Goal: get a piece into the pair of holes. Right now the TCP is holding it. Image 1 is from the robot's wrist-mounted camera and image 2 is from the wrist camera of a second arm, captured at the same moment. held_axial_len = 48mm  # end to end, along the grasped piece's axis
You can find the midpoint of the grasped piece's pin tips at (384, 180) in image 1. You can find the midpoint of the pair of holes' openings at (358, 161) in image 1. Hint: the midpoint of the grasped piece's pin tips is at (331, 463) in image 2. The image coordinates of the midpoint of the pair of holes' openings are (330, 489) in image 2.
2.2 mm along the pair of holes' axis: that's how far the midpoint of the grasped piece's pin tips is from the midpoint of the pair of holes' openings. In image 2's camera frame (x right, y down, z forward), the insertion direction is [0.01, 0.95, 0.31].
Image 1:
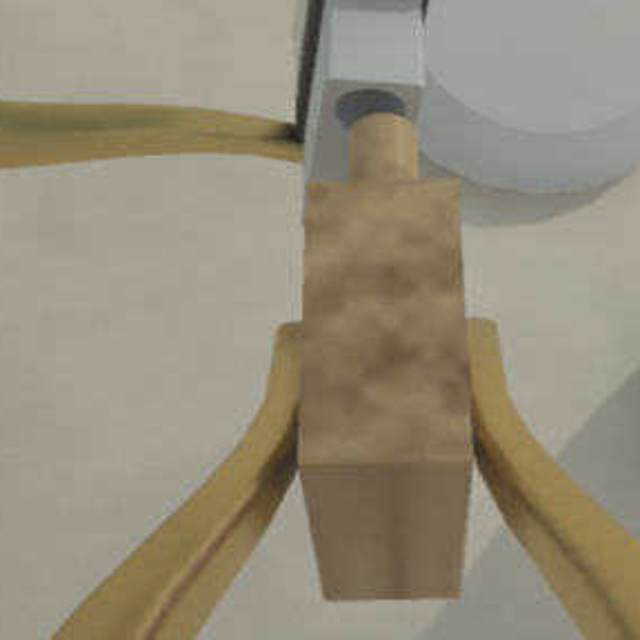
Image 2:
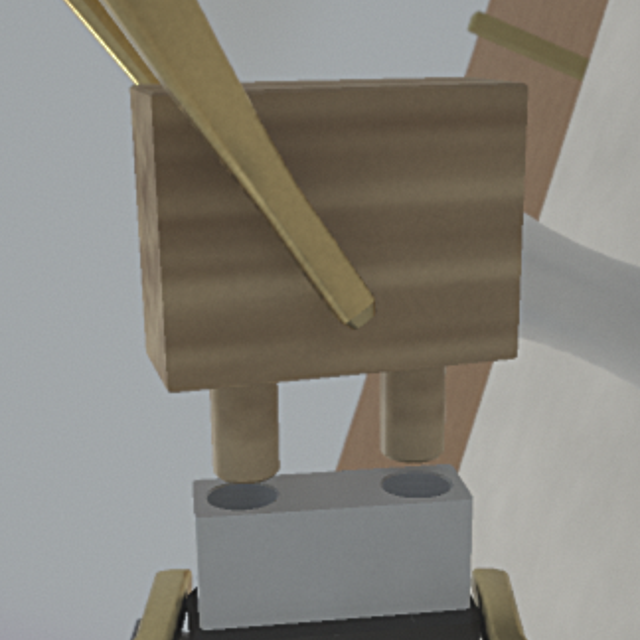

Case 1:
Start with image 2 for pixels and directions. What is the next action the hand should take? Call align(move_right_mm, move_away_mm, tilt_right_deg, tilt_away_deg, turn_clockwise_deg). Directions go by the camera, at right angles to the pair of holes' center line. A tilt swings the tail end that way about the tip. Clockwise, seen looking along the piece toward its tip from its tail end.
align(-0.2, -3.7, 0, 0, 9)

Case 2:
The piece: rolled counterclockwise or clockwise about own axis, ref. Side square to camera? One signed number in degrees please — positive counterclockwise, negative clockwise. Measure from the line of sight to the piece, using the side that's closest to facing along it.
16.6
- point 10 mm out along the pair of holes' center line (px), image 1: (358, 225)
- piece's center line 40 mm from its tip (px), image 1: (388, 470)
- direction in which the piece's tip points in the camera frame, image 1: [-0.02, -0.80, 0.60]
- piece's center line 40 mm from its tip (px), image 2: (327, 154)
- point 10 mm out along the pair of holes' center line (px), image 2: (329, 416)
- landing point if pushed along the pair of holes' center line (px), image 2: (331, 478)
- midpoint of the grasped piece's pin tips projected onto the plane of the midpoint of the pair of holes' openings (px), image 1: (384, 166)

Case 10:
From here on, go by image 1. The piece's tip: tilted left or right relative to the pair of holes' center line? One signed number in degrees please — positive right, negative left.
0.0
